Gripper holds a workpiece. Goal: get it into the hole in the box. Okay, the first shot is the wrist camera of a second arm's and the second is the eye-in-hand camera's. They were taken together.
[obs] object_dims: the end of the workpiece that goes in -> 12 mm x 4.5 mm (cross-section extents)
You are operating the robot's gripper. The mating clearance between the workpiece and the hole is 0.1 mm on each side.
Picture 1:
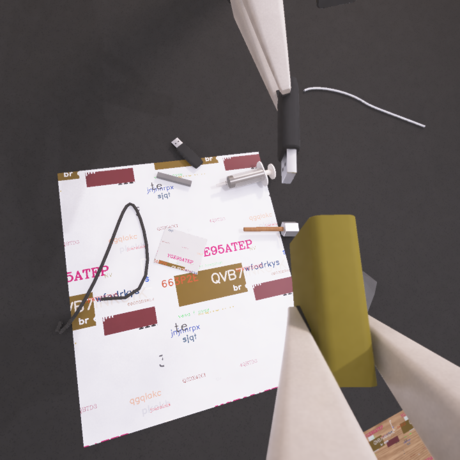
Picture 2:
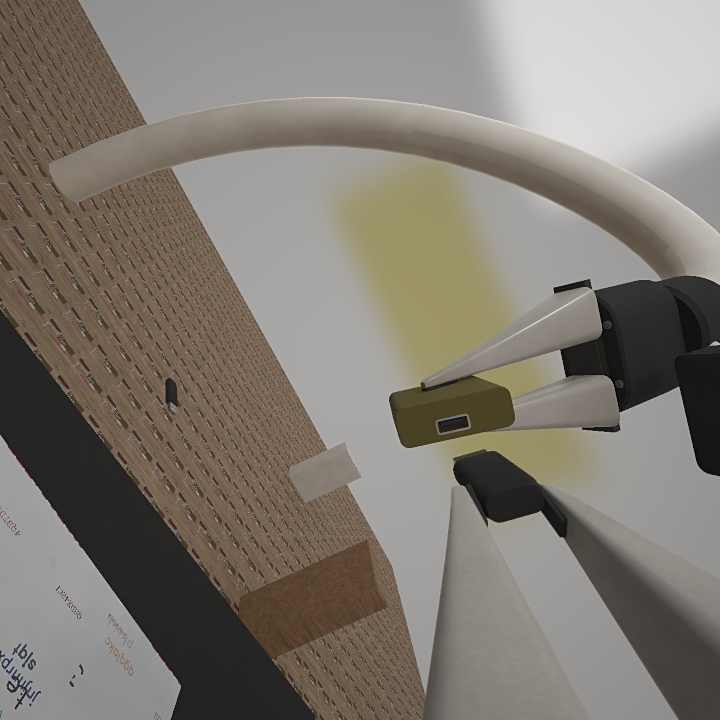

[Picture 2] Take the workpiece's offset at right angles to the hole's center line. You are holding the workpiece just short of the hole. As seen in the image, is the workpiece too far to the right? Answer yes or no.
Yes
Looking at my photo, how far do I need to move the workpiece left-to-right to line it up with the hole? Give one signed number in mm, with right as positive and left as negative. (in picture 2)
-1.3 mm
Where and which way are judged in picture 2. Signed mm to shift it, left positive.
1.3 mm
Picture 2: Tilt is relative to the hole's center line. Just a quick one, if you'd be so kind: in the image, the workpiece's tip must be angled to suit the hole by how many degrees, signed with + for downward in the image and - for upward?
-3°
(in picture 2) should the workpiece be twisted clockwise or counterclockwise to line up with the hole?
clockwise
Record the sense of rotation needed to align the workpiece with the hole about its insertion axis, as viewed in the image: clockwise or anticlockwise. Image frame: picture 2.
clockwise
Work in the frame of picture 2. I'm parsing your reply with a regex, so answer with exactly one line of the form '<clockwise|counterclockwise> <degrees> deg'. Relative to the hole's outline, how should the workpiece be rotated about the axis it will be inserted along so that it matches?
clockwise 3 deg
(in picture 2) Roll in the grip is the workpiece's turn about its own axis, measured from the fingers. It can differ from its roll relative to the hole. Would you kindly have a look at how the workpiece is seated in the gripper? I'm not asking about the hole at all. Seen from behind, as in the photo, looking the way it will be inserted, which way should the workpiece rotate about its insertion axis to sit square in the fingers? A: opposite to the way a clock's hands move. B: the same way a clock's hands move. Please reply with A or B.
B
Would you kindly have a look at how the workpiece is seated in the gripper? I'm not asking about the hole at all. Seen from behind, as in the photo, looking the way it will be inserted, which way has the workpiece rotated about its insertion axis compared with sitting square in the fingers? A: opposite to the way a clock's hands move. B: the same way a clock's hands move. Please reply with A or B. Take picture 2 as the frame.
A
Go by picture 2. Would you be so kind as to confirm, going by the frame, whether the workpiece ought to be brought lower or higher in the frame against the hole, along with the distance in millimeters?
Higher, 7.5 mm
